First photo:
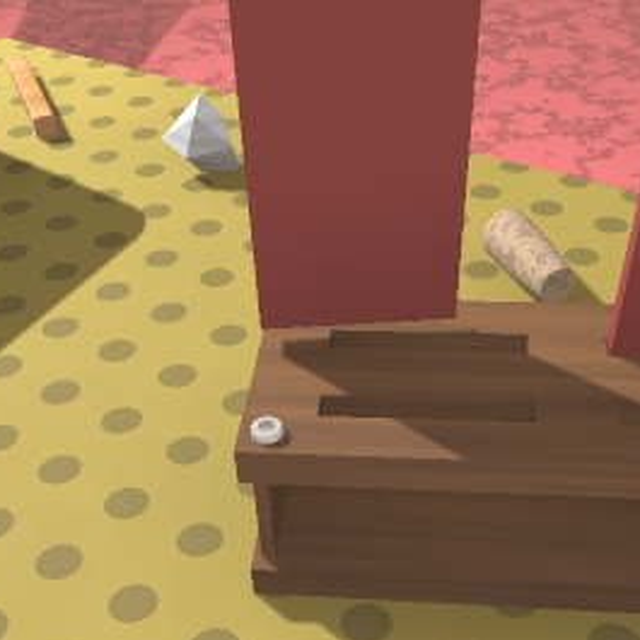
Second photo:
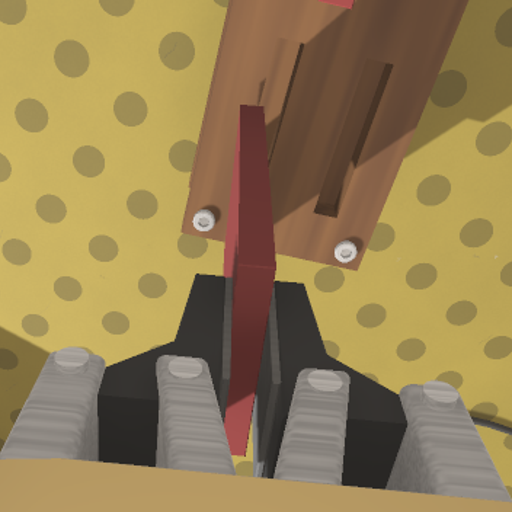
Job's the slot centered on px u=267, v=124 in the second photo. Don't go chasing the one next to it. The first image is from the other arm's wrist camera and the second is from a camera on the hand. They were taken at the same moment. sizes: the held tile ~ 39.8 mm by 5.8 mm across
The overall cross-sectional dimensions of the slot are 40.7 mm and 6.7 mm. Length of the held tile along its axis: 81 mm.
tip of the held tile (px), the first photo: (357, 316)
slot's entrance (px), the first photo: (428, 341)
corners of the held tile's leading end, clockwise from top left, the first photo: (260, 314), (452, 303), (455, 319), (260, 330)
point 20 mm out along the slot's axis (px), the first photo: (433, 251)
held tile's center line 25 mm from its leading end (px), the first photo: (356, 198)
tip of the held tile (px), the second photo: (242, 182)
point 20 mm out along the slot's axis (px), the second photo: (269, 152)
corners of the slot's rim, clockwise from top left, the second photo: (277, 37), (304, 43), (258, 200), (235, 195)
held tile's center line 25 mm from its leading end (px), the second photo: (242, 224)
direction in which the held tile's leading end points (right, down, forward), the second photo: [0.08, -0.59, 0.80]
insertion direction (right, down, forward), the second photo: [0.08, -0.59, 0.80]
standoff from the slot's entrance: 3.8 mm
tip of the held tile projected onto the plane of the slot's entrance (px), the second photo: (242, 176)
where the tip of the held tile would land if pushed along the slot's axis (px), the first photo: (357, 332)

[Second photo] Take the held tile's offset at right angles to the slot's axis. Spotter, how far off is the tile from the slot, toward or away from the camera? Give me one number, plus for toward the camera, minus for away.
-13.4 mm

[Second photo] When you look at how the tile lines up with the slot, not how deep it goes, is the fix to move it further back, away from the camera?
No

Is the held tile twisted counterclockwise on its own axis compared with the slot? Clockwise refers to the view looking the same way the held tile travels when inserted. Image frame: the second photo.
yes

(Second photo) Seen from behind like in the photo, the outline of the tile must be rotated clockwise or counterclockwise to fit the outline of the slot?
clockwise

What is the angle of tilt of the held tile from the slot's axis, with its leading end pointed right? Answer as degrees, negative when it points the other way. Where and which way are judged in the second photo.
0

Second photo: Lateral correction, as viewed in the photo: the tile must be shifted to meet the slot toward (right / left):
Right

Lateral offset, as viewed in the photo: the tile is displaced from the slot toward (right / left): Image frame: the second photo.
Left

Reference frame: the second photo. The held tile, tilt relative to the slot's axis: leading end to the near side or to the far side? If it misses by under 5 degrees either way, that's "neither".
neither

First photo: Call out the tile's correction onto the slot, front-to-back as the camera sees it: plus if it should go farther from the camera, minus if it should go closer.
-3.2 mm

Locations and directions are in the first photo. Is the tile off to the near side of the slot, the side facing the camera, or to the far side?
far
